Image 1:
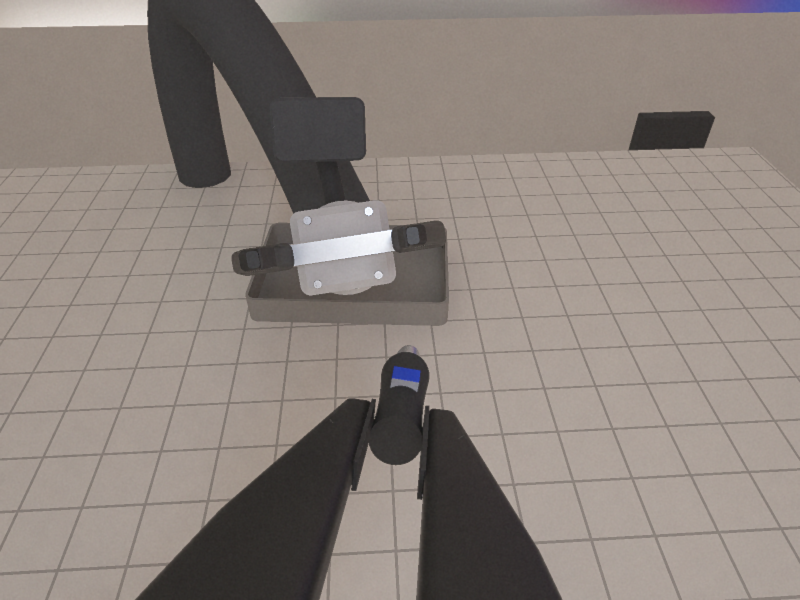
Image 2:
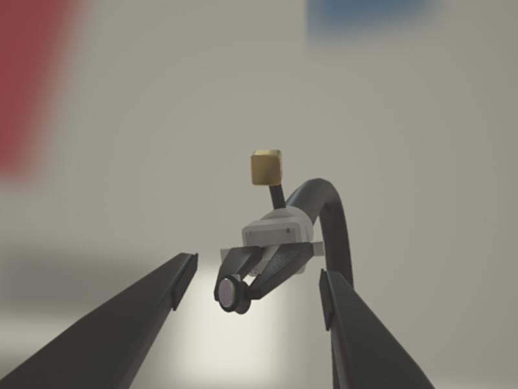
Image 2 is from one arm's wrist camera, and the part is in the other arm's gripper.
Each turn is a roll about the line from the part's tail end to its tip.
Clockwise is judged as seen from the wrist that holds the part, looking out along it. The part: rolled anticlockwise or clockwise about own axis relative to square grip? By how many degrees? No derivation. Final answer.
clockwise, 3°

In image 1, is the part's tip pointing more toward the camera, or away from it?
away
